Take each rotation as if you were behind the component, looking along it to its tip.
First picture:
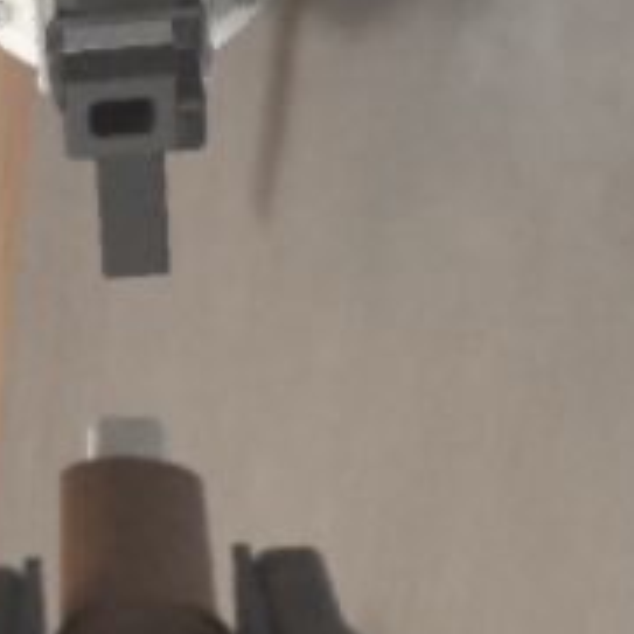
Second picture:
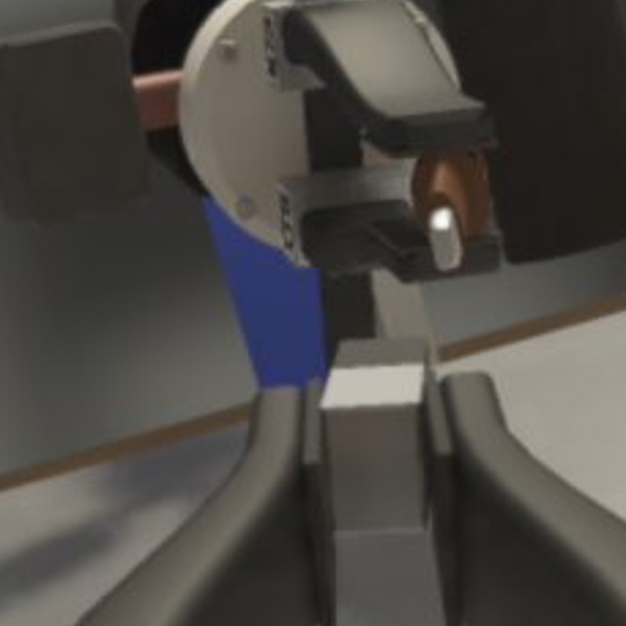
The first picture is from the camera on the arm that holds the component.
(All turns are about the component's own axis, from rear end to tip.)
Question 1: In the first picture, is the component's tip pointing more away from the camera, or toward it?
away

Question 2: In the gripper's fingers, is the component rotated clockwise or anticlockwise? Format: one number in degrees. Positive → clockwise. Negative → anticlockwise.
8.6

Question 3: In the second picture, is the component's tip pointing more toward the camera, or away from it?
toward
